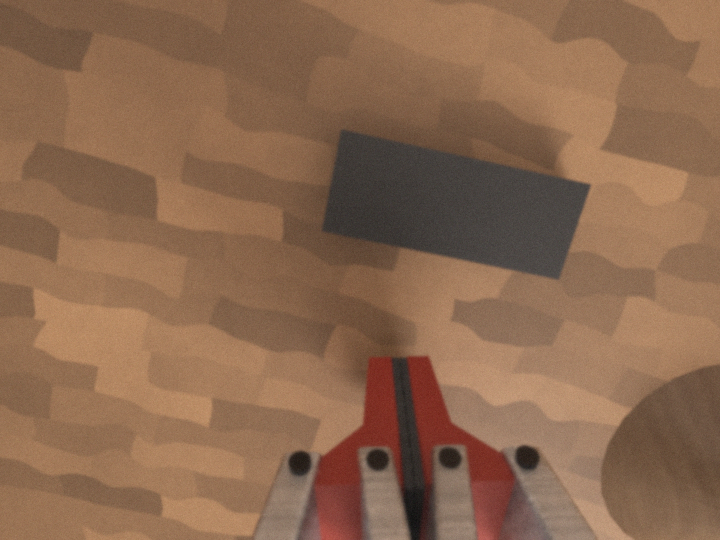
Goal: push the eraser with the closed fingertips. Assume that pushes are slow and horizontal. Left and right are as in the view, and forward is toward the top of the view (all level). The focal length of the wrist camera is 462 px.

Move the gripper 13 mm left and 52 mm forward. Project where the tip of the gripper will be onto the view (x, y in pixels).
(346, 190)

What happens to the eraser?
It slides, and turns clockwise by about 35° (seen from above).

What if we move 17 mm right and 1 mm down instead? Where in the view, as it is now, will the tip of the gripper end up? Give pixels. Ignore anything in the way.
(461, 386)

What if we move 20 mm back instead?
(396, 452)

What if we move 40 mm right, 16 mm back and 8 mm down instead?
(528, 420)

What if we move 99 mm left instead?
(24, 390)
